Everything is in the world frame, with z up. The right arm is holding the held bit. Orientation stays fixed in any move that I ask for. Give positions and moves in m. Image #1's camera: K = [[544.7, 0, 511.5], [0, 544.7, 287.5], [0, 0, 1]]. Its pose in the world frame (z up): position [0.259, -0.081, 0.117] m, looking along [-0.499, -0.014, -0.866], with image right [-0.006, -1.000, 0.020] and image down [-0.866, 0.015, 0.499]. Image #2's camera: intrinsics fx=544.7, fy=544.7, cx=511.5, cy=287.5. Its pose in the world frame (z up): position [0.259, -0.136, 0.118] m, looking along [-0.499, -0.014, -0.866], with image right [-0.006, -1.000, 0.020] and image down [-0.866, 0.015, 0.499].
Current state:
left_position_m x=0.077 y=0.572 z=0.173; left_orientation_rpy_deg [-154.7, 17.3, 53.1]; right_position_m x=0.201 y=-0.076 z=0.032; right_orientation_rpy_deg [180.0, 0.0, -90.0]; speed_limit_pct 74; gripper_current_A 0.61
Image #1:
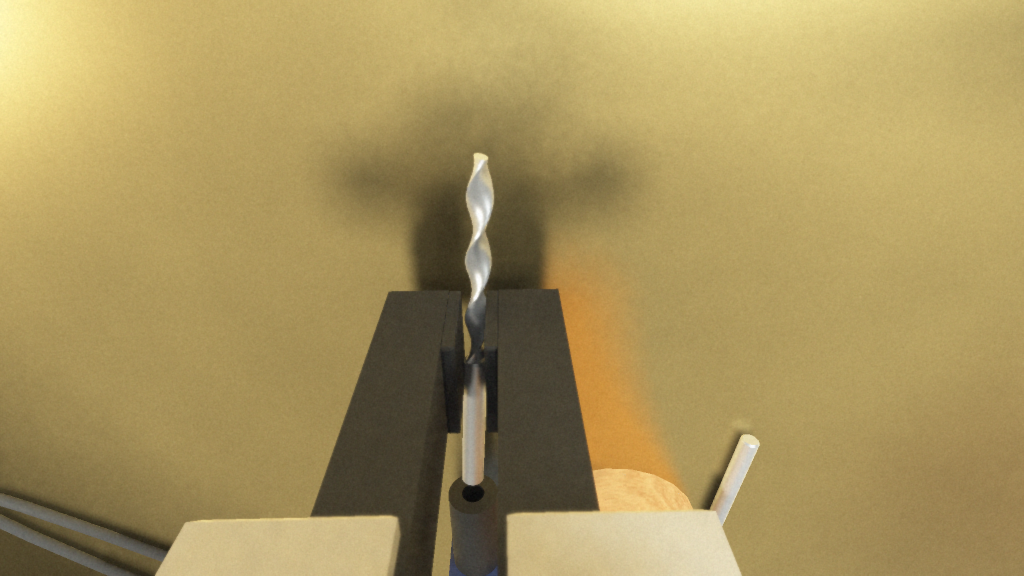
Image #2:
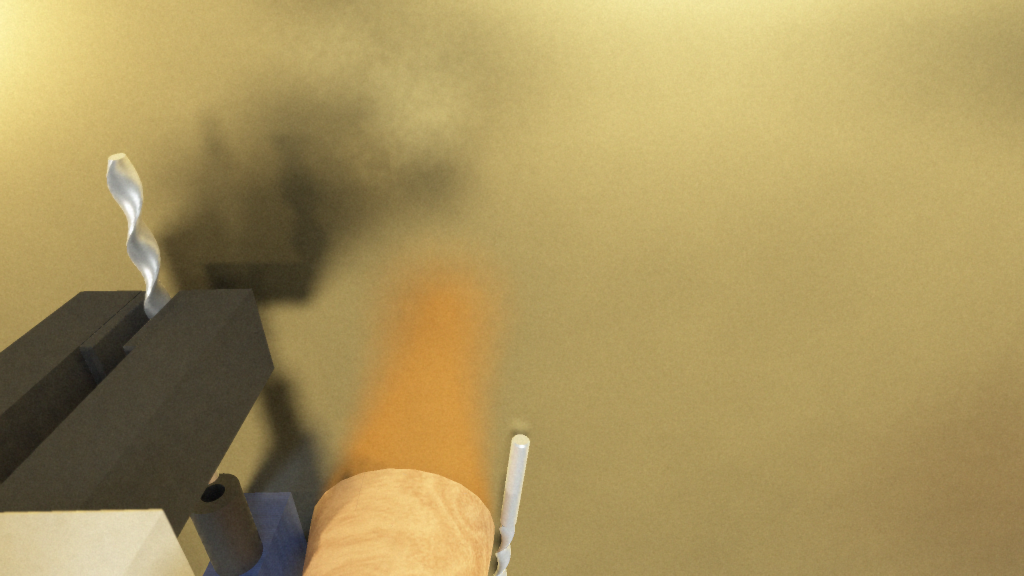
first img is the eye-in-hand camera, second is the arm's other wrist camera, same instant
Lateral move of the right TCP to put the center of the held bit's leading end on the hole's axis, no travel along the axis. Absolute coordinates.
x=0.201 y=-0.076 z=0.032
